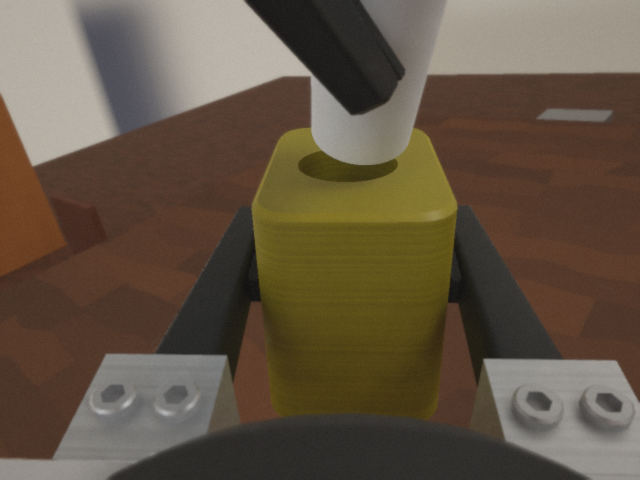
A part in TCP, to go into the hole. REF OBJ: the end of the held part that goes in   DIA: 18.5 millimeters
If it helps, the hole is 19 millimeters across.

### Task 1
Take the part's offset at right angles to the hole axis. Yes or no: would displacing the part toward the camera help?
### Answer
No
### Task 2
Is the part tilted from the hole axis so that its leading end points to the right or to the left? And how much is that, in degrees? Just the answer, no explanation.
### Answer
Left, 5°
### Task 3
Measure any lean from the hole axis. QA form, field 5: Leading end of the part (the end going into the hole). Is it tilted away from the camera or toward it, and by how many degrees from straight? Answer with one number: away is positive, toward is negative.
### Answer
23°
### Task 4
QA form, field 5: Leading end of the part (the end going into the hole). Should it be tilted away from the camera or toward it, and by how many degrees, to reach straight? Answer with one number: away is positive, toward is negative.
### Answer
-23°
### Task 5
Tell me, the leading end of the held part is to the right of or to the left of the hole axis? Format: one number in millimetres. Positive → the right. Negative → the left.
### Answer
2
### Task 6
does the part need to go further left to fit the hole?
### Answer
yes
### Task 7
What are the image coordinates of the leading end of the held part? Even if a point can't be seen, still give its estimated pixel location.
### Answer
(360, 130)
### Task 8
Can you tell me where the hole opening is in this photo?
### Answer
(347, 163)
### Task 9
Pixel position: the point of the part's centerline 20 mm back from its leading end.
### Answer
(374, 22)
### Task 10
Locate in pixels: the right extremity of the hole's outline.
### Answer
(397, 162)
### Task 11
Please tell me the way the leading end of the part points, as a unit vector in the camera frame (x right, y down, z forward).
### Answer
[-0.04, 0.62, 0.78]
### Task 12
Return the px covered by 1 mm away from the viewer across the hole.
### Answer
1.8
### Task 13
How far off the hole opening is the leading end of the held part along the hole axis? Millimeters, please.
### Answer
8 mm
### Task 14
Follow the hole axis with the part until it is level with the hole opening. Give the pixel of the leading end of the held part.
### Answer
(360, 172)
